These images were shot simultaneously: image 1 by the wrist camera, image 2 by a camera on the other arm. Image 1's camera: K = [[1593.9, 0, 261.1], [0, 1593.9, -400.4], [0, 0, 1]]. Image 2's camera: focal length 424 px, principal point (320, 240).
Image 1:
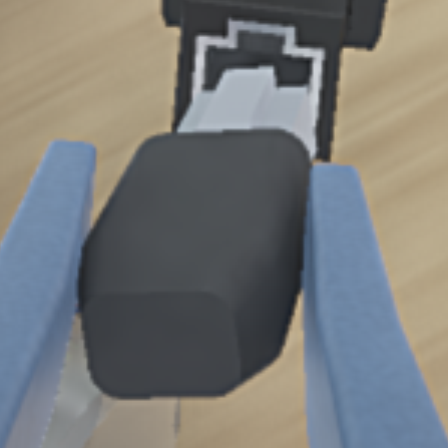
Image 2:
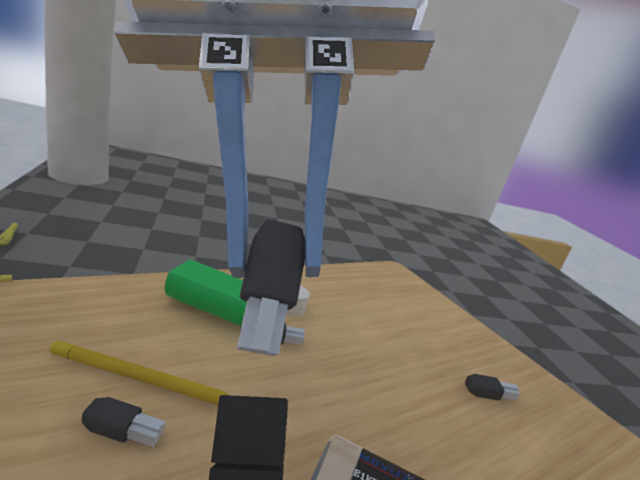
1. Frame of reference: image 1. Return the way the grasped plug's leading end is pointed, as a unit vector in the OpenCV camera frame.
[0.19, -0.12, 0.98]

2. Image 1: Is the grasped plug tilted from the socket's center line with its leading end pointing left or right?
right

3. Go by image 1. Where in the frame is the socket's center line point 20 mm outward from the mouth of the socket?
(239, 169)

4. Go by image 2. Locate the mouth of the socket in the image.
(256, 397)

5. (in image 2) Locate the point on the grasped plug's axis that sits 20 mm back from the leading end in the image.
(270, 286)

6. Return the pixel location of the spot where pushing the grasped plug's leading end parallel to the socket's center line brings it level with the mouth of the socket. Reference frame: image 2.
(252, 397)

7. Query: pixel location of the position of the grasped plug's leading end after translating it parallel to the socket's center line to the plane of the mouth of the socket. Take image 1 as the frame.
(266, 67)

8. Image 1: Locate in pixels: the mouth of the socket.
(256, 80)

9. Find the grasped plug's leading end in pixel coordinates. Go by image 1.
(257, 119)

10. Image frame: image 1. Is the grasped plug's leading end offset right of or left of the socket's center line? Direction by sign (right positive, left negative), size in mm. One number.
0.8

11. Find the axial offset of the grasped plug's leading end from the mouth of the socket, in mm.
12.4

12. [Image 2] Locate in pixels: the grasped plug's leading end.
(257, 352)

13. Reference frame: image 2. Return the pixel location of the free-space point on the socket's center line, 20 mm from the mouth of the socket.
(263, 327)

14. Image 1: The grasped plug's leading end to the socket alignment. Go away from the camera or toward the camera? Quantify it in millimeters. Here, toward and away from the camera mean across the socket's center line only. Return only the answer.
1.8 mm away

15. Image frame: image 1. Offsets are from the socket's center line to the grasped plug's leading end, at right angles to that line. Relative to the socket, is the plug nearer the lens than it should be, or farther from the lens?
Nearer

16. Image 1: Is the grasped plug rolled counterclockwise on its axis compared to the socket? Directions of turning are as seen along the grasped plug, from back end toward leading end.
yes

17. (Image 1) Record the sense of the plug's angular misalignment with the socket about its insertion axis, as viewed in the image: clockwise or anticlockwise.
anticlockwise

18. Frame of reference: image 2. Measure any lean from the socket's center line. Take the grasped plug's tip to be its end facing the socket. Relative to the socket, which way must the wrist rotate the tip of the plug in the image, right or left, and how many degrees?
Right, 6.1 degrees

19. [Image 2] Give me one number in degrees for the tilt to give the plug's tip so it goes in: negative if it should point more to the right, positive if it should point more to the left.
-6.1°
